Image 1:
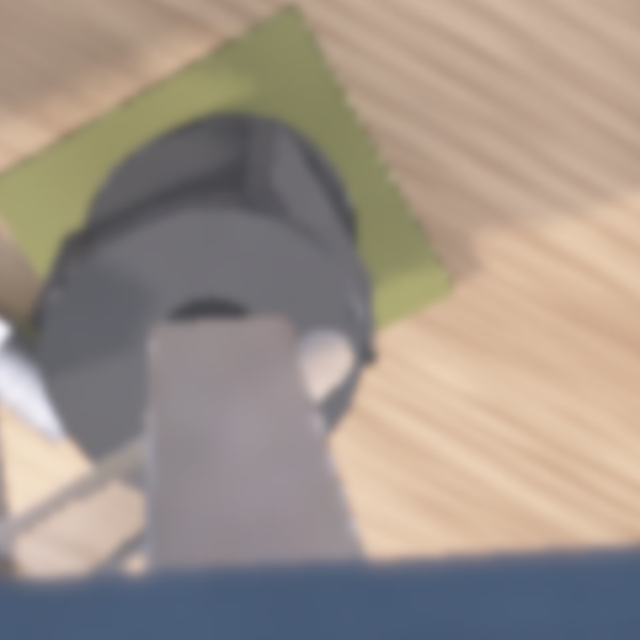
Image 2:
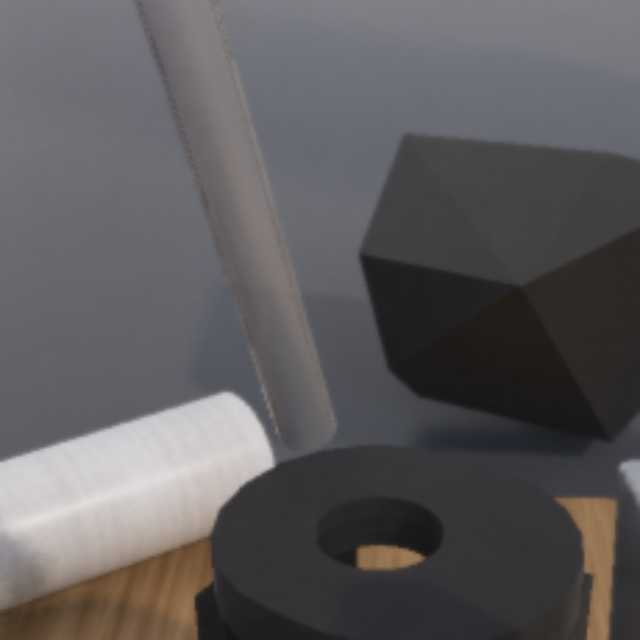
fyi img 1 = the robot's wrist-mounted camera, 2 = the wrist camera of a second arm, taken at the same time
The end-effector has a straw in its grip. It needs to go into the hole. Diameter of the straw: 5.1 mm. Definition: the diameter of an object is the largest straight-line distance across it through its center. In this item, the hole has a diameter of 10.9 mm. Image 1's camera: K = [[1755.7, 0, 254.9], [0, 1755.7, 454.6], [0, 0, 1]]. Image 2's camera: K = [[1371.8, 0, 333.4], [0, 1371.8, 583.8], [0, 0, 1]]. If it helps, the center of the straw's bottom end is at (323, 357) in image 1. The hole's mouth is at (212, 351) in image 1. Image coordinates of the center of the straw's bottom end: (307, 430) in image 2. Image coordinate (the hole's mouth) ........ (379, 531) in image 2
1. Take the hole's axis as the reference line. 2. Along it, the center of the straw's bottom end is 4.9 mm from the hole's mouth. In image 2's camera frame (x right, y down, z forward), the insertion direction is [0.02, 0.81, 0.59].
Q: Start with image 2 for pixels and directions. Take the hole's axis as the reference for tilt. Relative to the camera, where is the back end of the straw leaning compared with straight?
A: Toward the camera
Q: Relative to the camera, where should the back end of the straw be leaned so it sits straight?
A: Away from the camera
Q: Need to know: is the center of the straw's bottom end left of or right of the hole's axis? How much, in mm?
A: left, 6 mm
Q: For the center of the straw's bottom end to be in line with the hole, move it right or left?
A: right
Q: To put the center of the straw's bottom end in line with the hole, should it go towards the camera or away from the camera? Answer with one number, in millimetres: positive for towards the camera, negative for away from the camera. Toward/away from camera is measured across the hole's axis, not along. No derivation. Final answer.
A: 9
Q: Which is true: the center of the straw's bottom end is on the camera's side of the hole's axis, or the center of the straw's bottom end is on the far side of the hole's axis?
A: far side
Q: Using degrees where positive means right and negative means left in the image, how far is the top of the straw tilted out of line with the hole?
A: -10.6°
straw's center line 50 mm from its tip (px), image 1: (213, 439)
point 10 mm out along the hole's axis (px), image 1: (206, 393)
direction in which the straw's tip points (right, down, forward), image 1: [0.18, -0.16, 0.97]
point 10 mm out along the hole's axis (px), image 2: (379, 426)
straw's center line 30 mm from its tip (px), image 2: (215, 128)
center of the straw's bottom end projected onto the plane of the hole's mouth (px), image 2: (309, 478)
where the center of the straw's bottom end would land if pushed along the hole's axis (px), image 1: (323, 337)
